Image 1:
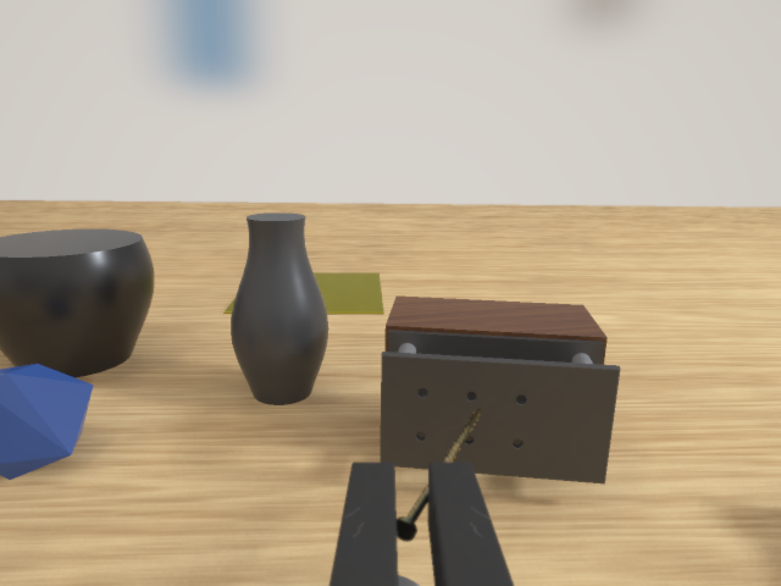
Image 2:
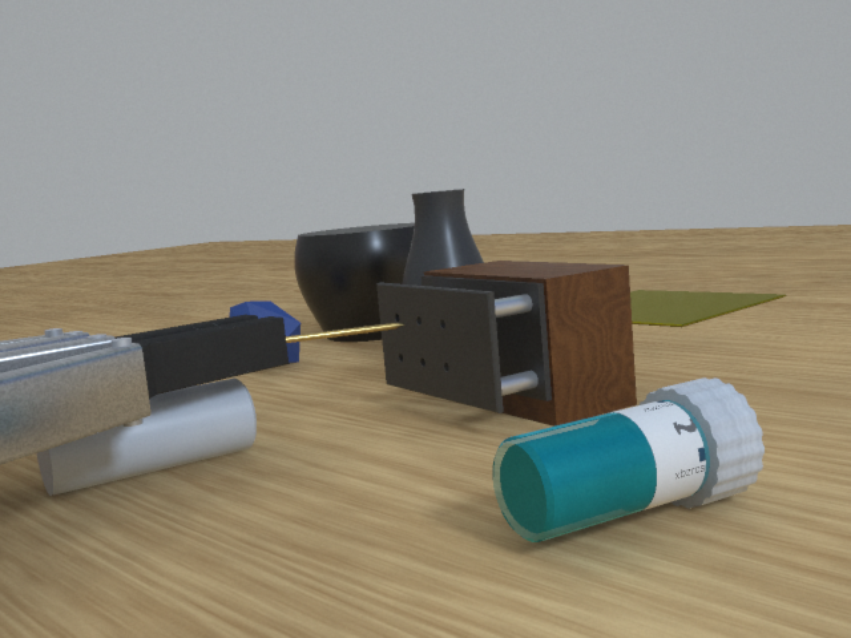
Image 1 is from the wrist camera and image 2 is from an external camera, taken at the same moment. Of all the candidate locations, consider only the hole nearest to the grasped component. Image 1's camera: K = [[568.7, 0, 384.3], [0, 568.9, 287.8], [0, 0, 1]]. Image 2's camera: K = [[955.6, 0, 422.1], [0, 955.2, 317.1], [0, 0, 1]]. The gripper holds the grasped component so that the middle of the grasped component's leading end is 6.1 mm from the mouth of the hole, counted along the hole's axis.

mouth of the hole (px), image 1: (471, 396)
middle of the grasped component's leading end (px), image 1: (480, 408)
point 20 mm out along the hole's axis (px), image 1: (473, 436)
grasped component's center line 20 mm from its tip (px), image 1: (455, 447)
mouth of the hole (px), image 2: (418, 320)
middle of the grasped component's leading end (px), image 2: (404, 324)
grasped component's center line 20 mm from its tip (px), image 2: (336, 333)
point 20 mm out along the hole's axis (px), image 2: (359, 331)
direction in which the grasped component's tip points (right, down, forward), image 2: [0.96, -0.12, 0.25]
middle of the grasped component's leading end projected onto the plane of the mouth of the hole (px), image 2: (422, 321)
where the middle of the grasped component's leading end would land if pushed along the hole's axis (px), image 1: (479, 397)
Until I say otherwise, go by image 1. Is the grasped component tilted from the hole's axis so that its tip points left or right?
right
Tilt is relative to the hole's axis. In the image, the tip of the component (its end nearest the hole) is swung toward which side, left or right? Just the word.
right
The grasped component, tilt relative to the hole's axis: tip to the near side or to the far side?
far side
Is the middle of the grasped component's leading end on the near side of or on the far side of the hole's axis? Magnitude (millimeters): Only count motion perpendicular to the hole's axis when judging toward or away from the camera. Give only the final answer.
far side, 0.3 mm
